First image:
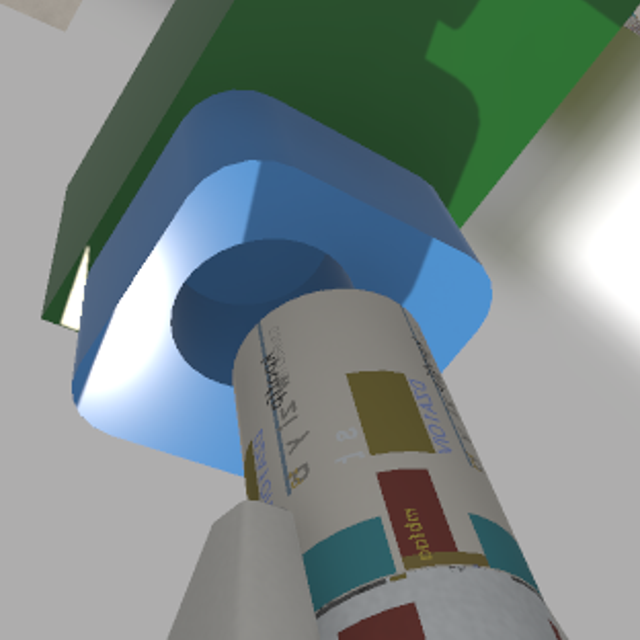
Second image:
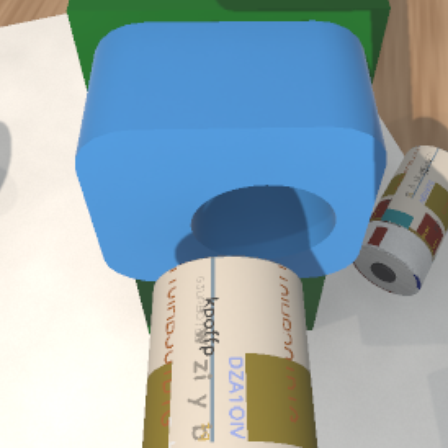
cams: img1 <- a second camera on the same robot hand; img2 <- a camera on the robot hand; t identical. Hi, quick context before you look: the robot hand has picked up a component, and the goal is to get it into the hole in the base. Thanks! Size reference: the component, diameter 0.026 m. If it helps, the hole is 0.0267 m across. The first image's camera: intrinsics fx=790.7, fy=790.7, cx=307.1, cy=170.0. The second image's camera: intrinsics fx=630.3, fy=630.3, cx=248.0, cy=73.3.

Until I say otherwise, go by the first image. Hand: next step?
Move the component 7.1 mm to the left and 2.1 mm toward the viewer. Then slide it straight in.
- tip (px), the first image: (330, 366)
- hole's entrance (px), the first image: (265, 317)
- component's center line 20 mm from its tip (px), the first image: (364, 489)
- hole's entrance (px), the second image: (263, 225)
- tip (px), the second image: (228, 288)
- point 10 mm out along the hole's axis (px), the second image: (266, 277)
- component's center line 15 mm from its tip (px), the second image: (229, 379)
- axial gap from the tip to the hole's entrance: 10.4 mm
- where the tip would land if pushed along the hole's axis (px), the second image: (227, 234)
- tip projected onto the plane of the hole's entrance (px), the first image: (316, 316)

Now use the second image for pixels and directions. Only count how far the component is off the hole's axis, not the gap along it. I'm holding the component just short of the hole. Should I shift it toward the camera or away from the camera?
I should shift it toward the camera.

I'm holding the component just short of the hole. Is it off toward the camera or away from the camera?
It's off away from the camera.
